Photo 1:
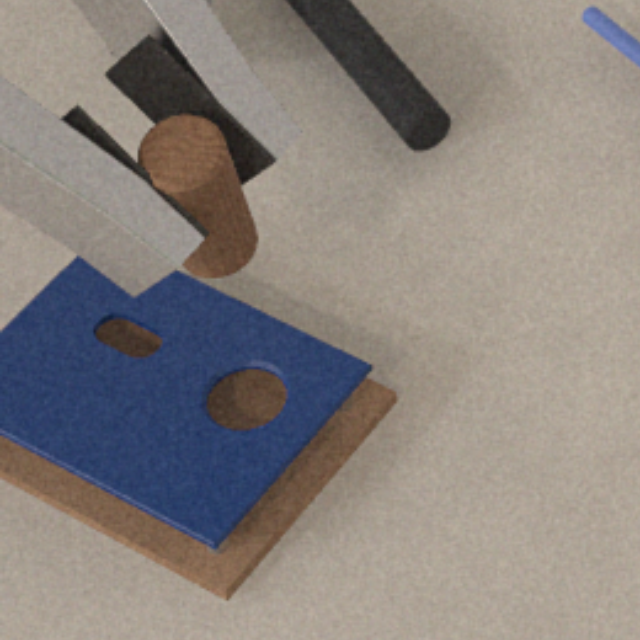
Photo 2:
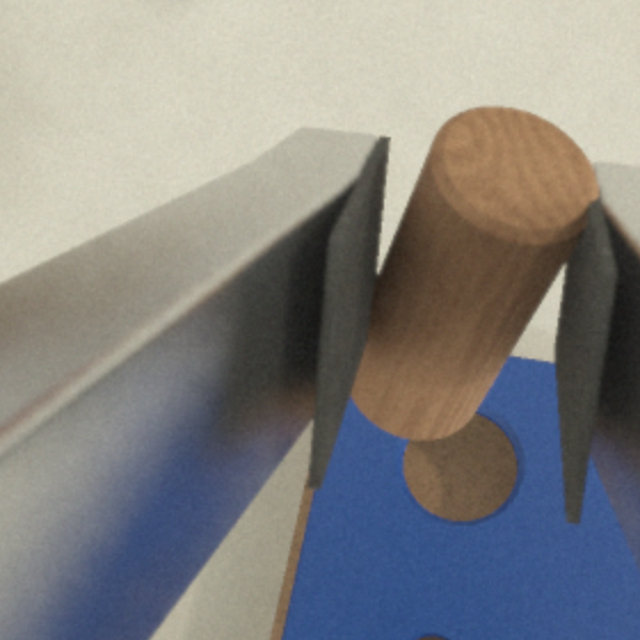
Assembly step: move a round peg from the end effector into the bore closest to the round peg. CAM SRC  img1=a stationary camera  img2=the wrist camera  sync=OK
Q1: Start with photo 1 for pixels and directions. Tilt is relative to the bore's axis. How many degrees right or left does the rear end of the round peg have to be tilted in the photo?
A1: 4° right.
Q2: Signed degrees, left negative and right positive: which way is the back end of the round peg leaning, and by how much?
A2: -4°
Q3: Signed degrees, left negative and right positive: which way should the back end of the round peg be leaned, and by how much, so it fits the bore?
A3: +4°
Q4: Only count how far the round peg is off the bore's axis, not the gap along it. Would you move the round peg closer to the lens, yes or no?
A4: Yes
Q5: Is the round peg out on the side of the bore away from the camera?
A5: Yes
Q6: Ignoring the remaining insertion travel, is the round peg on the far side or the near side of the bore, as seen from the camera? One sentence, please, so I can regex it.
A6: It is on the far side.
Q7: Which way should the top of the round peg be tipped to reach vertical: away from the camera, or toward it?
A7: away
